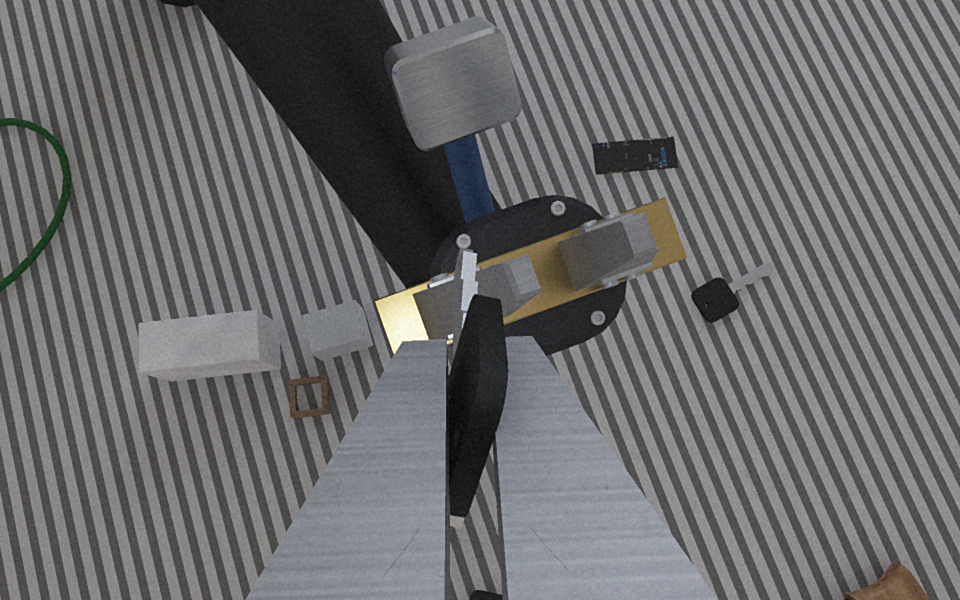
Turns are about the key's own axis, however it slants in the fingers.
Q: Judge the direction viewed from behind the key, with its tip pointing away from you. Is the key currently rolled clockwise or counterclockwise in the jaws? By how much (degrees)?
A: clockwise, 15°

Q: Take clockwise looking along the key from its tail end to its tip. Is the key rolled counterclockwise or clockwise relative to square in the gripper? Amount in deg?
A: clockwise, 15°
